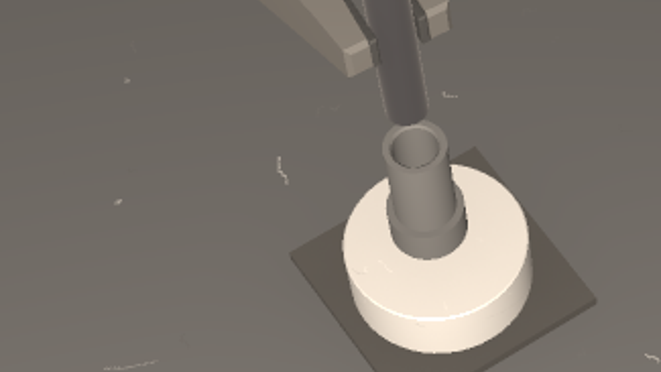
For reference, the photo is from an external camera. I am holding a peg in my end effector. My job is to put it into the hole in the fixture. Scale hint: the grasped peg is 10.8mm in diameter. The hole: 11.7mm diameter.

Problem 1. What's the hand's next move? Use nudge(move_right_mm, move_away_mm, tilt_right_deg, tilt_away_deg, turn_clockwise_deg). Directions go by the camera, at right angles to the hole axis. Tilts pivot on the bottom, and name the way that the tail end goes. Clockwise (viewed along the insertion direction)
nudge(0.2, 0.2, 0, 0, 0)
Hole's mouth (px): (414, 146)
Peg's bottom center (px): (406, 107)
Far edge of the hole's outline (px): (411, 127)
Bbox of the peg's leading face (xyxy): [384, 89, 428, 126]
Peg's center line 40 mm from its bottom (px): (387, 7)
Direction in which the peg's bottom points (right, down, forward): [0.01, 0.47, 0.88]
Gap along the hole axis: 17.0 mm
